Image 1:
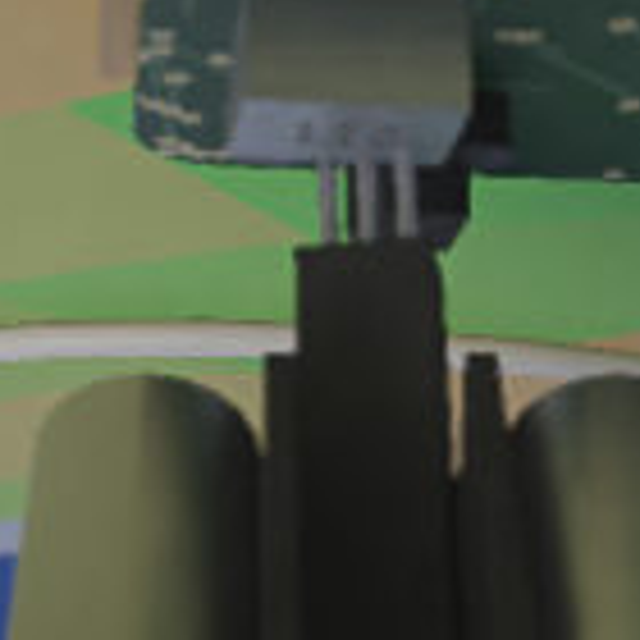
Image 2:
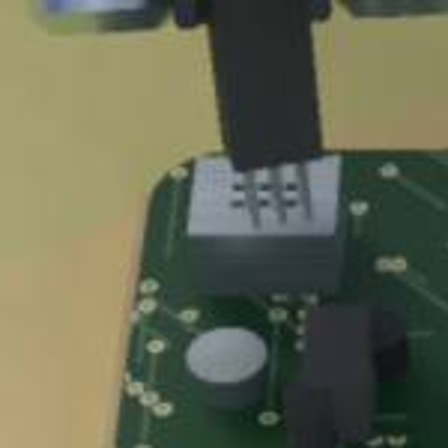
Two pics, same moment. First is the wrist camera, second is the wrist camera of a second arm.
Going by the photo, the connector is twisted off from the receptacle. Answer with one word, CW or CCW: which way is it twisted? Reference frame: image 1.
CCW

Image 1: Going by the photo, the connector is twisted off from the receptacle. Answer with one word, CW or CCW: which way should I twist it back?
CW

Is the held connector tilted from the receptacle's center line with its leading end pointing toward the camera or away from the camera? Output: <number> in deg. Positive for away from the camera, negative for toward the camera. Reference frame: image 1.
9

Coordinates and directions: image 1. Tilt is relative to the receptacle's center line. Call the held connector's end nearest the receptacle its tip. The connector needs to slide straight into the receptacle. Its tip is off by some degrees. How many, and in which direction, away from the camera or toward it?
9 degrees, away from the camera.

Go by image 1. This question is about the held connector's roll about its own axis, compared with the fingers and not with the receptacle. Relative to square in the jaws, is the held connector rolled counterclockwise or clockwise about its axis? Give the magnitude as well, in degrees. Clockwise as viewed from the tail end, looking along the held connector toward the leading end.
Counterclockwise, 12 degrees

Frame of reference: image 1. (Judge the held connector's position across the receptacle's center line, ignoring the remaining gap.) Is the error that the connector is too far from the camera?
Yes
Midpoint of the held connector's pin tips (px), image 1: (366, 160)
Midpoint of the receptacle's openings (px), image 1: (346, 134)
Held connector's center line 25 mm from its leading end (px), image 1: (380, 574)
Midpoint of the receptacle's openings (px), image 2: (264, 194)
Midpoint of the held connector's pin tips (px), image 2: (279, 215)
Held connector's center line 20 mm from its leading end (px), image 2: (257, 17)
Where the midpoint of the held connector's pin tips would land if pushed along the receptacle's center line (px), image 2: (280, 219)
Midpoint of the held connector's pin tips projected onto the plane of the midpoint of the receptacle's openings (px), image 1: (366, 152)
